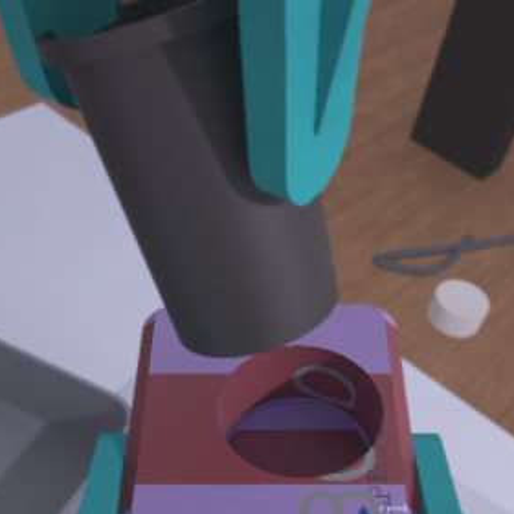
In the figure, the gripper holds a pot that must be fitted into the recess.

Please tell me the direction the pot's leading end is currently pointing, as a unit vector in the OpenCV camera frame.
[0.25, 0.75, 0.61]
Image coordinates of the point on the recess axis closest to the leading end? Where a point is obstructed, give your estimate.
x=304, y=335
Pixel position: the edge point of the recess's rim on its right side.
x=383, y=408
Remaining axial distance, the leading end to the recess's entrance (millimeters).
15.6 mm
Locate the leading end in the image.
x=256, y=309
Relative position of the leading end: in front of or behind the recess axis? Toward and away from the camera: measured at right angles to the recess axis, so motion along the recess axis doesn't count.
Behind
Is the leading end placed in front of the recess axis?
No
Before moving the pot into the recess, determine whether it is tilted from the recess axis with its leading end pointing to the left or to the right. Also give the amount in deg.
15.0° right
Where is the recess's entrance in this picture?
x=300, y=407
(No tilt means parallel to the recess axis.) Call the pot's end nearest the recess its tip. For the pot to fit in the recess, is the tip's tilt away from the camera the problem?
No
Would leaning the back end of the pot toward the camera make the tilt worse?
No
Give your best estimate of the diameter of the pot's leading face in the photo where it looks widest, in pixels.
167
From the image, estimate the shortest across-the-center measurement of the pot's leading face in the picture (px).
79
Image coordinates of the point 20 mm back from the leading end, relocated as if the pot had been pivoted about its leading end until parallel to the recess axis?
x=254, y=182
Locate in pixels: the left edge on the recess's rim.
x=217, y=406
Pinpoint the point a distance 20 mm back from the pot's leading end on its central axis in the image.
x=212, y=165
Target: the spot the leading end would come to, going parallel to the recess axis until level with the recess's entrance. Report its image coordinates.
x=258, y=382
